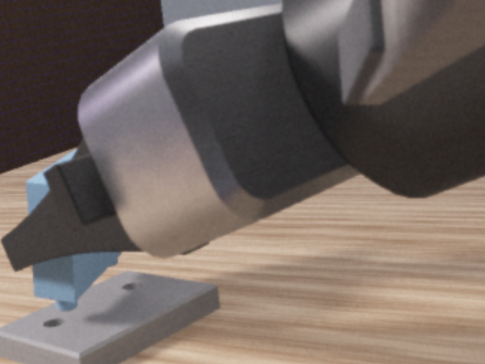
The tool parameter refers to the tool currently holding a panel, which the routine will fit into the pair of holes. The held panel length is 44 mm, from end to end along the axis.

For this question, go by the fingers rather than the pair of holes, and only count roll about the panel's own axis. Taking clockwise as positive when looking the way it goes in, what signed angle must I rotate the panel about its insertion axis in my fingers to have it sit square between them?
24°
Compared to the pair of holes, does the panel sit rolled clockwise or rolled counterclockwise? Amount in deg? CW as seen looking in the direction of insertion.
counterclockwise, 24°
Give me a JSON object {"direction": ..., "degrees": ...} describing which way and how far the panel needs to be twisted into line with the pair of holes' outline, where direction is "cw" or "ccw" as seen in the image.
{"direction": "cw", "degrees": 24}
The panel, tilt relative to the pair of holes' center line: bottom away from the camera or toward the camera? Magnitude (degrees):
away, 7°
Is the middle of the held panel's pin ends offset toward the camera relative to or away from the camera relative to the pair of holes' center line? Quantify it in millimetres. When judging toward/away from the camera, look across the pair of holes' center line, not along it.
away, 2 mm
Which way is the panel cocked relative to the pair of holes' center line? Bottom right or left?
left
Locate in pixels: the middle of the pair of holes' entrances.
(94, 303)
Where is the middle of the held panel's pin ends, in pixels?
(89, 284)
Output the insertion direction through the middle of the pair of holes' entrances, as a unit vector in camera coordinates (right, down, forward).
[0.15, 0.94, 0.30]
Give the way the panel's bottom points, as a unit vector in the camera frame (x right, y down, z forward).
[0.03, 0.91, 0.41]
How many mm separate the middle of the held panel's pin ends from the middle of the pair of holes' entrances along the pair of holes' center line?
7 mm
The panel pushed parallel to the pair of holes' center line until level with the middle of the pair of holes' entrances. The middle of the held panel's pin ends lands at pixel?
(91, 302)
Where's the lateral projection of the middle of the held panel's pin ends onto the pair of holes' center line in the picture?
(91, 285)
